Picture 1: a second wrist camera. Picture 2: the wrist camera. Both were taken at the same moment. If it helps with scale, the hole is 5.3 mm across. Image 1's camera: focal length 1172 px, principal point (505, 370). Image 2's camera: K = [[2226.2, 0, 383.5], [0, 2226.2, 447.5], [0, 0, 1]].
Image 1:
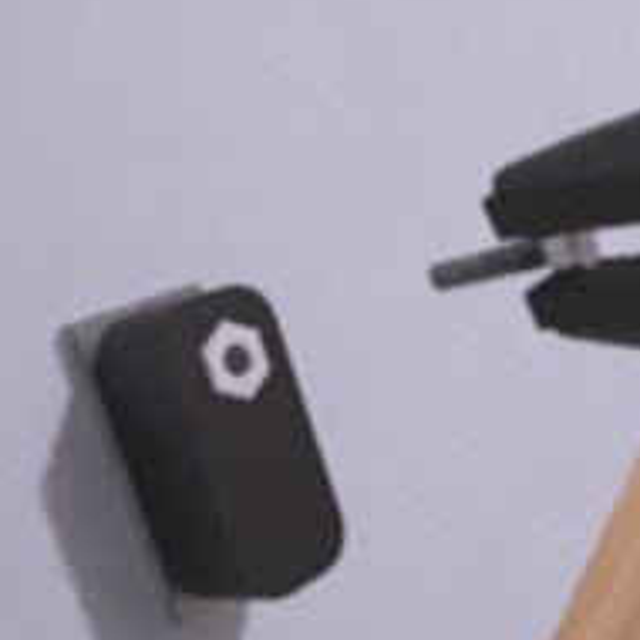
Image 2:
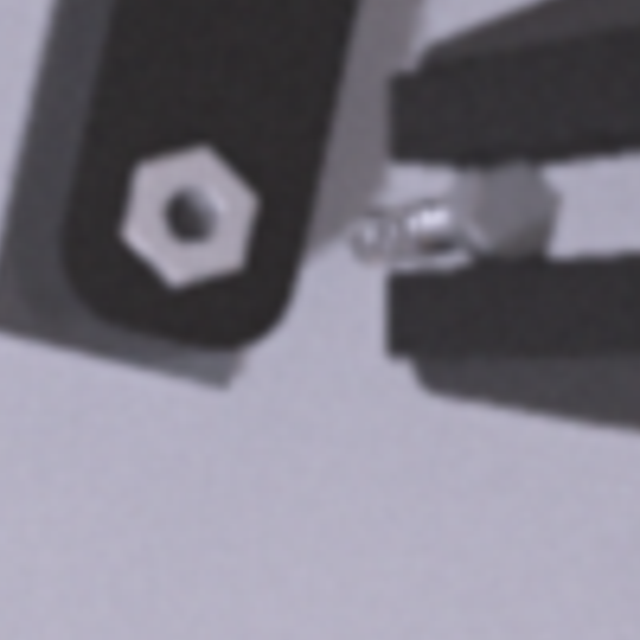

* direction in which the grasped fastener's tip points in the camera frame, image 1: [-0.77, 0.12, 0.63]
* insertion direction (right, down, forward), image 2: [-0.38, -0.01, 0.92]
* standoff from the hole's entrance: 45.2 mm
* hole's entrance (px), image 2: (193, 215)
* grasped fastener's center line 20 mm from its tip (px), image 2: (489, 216)
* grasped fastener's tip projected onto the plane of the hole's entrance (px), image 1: (225, 326)
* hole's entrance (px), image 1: (238, 360)
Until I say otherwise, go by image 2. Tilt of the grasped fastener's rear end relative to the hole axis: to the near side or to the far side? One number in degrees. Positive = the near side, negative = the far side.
0.0
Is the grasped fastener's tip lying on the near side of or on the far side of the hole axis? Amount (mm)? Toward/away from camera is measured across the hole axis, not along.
near side, 2.3 mm
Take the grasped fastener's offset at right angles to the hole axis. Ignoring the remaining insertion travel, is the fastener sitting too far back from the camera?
No.
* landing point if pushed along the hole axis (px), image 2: (182, 276)
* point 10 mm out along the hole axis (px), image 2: (228, 205)
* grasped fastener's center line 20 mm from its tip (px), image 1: (559, 249)
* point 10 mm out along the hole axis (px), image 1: (279, 352)
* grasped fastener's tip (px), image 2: (370, 240)
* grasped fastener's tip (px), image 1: (437, 277)
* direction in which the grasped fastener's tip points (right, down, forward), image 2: [-0.38, -0.01, 0.92]
